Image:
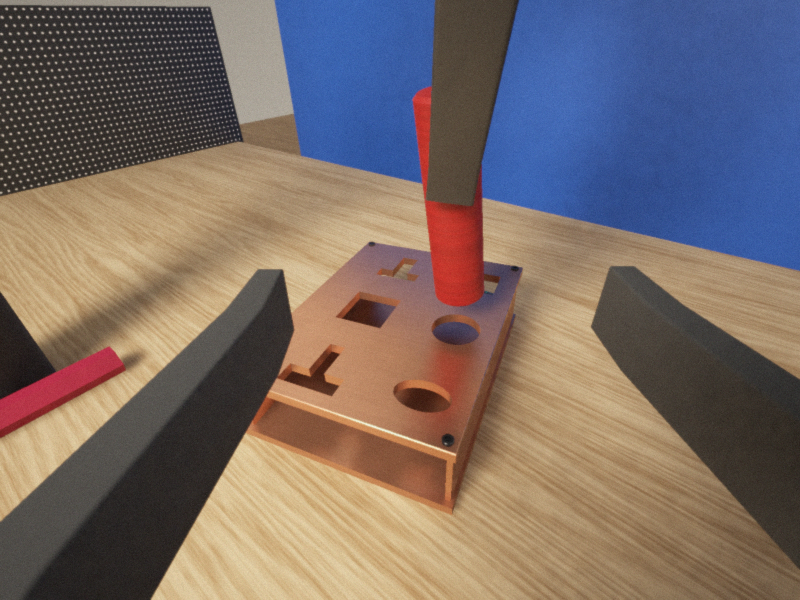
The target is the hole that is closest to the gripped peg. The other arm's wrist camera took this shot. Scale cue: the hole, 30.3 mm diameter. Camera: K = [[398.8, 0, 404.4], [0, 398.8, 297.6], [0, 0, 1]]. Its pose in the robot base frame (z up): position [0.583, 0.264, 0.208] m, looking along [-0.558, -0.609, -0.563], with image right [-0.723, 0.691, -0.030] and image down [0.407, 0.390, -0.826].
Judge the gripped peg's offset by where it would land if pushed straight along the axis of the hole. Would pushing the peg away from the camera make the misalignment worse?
Yes
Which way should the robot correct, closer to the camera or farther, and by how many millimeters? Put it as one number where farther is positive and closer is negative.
-12.2 mm
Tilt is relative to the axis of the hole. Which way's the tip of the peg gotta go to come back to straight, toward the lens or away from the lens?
Toward
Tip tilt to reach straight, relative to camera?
5° toward the camera.
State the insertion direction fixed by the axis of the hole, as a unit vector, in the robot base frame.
[0.00, 0.00, -1.00]
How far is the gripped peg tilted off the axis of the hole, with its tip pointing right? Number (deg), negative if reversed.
6
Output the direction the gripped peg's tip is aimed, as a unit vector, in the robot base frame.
[-0.13, 0.02, -0.99]
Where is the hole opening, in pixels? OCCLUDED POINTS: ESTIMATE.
(455, 328)
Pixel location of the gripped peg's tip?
(459, 293)
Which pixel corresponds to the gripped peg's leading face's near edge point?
(459, 306)
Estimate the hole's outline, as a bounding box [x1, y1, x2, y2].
[431, 314, 480, 344]
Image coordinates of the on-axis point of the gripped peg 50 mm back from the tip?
(454, 221)
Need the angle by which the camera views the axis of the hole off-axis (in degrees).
51 deg
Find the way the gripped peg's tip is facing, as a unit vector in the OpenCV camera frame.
[0.14, 0.77, 0.62]
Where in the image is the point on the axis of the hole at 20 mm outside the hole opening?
(457, 302)
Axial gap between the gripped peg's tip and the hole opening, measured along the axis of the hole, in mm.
18.7 mm
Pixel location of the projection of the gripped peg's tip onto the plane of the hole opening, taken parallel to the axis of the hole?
(458, 317)
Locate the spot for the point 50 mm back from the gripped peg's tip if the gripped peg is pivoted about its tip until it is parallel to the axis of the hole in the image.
(464, 217)
